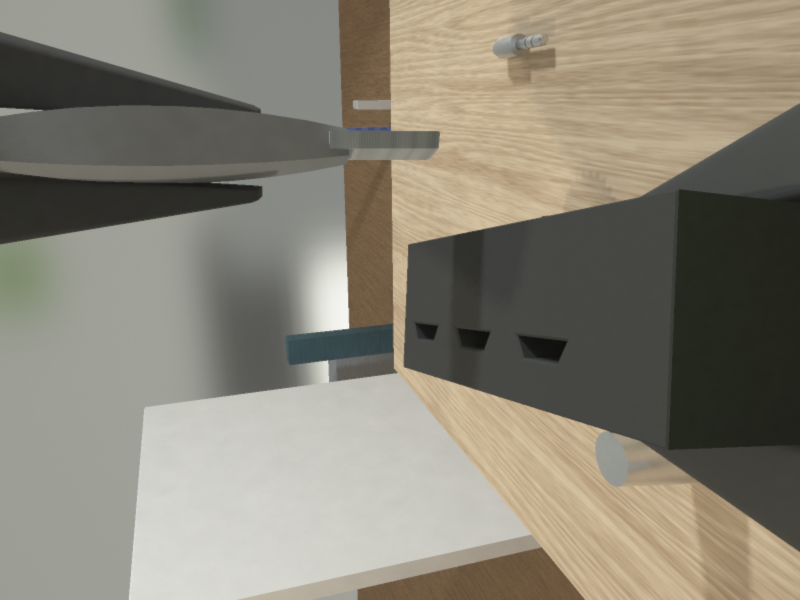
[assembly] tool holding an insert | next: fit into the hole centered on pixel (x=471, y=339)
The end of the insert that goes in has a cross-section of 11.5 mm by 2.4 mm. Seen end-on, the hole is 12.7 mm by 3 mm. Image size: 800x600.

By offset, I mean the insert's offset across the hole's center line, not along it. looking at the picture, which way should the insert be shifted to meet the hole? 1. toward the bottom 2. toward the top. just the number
1

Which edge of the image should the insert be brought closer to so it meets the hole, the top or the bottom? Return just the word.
bottom

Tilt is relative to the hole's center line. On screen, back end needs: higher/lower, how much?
Higher, 5°

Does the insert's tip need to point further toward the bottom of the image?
Yes

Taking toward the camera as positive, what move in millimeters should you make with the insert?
7 mm

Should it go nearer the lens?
Yes

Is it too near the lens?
No

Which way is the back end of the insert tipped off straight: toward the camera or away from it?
The back end is tipped away from the camera.
